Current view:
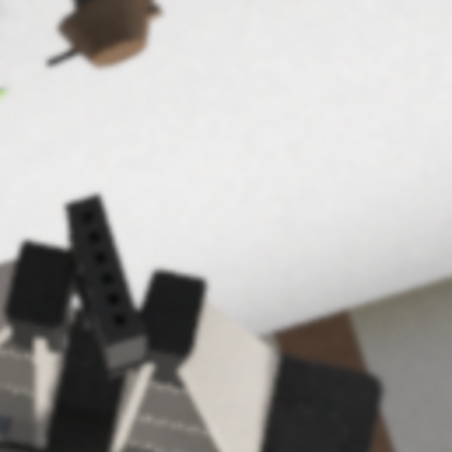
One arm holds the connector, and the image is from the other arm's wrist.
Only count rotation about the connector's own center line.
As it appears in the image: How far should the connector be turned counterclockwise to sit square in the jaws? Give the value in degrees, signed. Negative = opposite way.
-29
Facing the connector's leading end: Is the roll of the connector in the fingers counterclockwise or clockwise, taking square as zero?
counterclockwise
